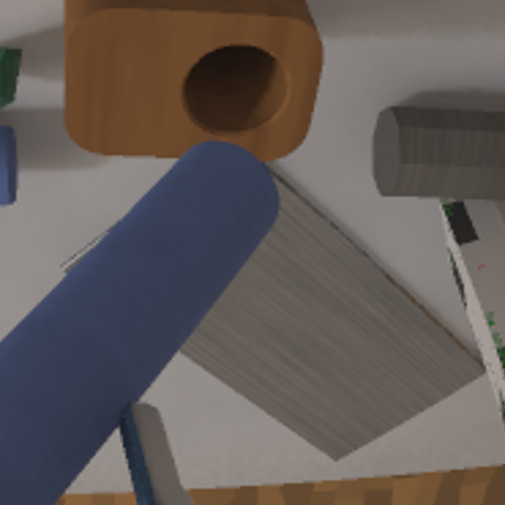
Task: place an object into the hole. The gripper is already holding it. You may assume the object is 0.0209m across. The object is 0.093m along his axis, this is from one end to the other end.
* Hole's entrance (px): (236, 91)
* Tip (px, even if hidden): (229, 189)
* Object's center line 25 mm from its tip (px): (167, 261)
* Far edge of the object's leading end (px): (233, 232)
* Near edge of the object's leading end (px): (224, 144)
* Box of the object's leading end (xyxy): [183, 143, 276, 233]
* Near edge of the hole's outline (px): (227, 47)
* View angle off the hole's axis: 34.4°
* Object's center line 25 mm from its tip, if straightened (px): (245, 284)
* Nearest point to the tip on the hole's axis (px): (256, 179)

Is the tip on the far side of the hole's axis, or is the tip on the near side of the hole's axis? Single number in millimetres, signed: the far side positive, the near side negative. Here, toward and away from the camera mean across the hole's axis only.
1

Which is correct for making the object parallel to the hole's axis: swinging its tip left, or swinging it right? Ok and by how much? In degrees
29.0° left

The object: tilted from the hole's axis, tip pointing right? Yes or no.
Yes

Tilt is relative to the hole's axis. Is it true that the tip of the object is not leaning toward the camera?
Yes

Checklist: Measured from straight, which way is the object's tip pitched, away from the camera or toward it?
The tip is pitched 13.2° away from the camera.
